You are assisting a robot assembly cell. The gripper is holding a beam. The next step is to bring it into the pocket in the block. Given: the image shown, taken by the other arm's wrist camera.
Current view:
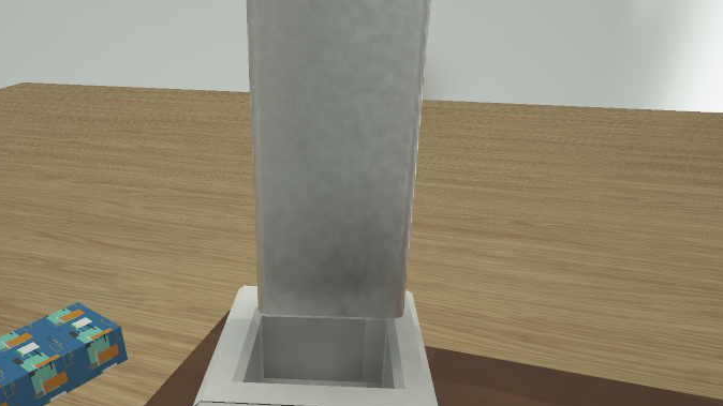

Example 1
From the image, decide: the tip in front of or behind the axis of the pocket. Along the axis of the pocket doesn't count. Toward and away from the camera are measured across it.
behind
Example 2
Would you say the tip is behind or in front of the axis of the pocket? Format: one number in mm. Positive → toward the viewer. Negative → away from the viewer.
-7.9
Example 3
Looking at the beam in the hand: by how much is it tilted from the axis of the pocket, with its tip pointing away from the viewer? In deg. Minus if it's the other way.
0.6
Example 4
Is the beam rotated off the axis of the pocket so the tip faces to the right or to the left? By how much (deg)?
0.0°
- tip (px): (331, 285)
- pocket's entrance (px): (320, 342)
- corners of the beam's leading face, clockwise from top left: (273, 258), (394, 261), (404, 318), (256, 314)
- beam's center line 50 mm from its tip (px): (337, 42)
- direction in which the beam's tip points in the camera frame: [0.02, 0.89, 0.46]
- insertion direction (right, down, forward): [0.02, 0.89, 0.45]
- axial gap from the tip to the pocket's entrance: 10.4 mm
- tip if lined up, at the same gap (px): (321, 300)
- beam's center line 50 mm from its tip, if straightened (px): (337, 42)
